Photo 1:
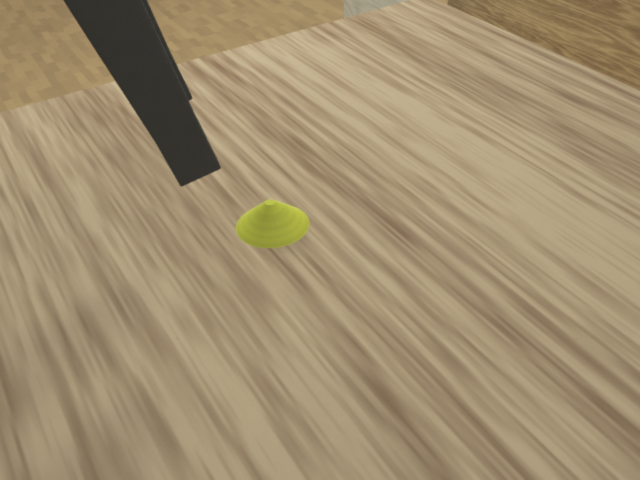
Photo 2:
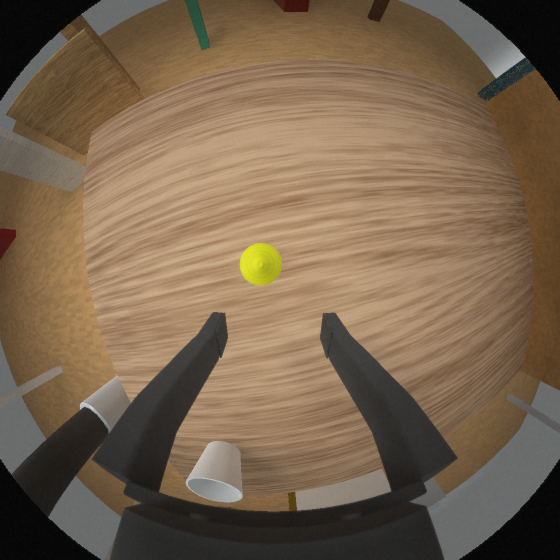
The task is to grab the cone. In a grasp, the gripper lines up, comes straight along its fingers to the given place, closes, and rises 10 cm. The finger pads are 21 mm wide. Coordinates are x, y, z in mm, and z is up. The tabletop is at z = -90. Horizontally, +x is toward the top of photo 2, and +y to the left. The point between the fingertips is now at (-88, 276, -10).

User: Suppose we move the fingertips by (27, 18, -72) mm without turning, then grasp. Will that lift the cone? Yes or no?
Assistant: No

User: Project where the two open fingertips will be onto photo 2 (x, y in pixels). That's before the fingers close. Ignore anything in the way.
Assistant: (225, 279) and (289, 280)

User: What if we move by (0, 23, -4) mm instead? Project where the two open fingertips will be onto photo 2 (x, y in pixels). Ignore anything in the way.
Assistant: (199, 322) and (289, 325)

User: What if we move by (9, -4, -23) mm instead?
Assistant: (237, 306) and (320, 306)

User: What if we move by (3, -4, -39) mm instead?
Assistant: (241, 309) and (316, 309)

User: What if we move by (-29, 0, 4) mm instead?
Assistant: (228, 363) and (320, 364)

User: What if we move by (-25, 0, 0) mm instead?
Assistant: (229, 357) and (319, 357)

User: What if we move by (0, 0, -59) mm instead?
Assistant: (240, 308) and (308, 308)

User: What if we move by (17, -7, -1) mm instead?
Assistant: (236, 302) and (331, 302)

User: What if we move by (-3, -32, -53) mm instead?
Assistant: (272, 312) and (340, 311)
